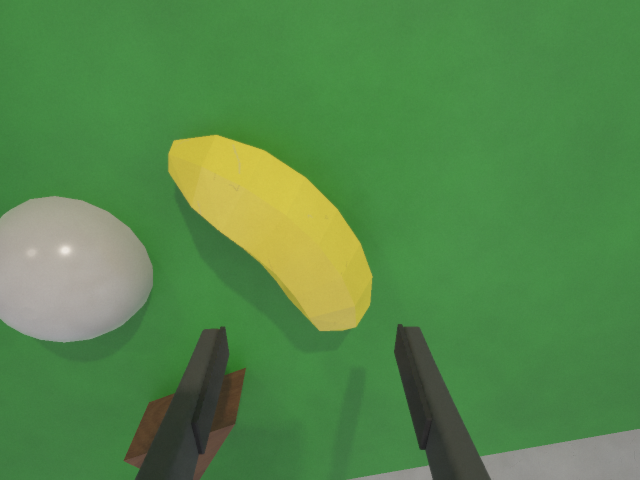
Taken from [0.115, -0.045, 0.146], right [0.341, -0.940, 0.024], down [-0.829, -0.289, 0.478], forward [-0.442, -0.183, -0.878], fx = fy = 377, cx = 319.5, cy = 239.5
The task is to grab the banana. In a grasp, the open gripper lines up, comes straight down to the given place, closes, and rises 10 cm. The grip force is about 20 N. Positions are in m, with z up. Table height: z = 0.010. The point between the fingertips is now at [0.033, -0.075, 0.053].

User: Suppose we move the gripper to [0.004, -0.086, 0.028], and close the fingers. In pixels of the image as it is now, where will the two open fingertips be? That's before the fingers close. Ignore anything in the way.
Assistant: [251, 352] and [380, 350]

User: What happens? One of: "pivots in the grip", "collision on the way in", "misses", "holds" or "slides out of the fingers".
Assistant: misses

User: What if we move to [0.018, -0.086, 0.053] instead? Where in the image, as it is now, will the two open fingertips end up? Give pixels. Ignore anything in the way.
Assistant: [251, 378] and [407, 376]

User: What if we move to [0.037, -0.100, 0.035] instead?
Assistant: [305, 313] and [450, 311]

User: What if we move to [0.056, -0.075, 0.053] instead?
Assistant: [247, 285] and [429, 283]

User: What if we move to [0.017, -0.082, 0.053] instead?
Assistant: [238, 377] and [395, 374]
